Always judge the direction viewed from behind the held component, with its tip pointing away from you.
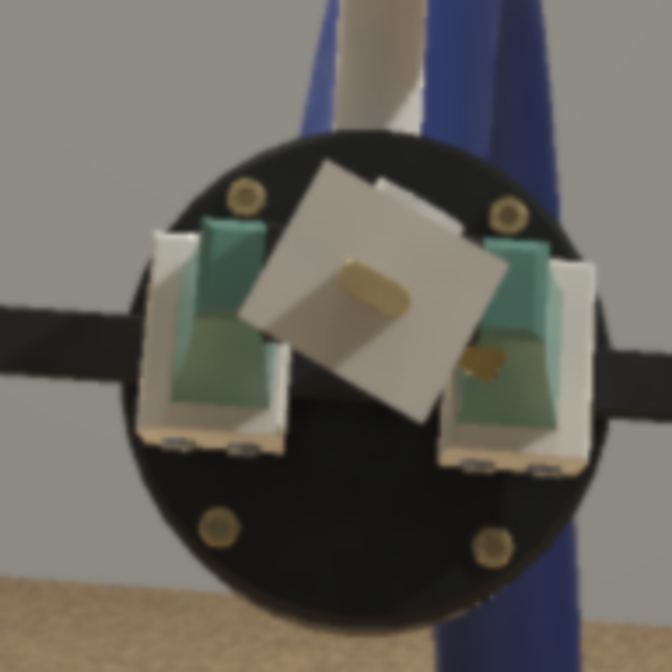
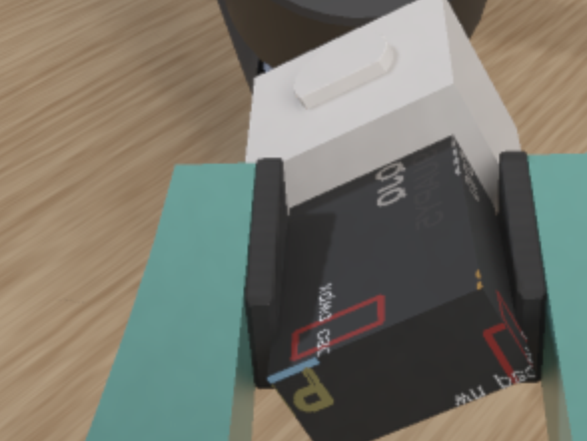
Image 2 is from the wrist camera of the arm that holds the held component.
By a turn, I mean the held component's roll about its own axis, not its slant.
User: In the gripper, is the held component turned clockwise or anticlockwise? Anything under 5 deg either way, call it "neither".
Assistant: Anticlockwise

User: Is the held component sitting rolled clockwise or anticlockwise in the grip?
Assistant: Anticlockwise
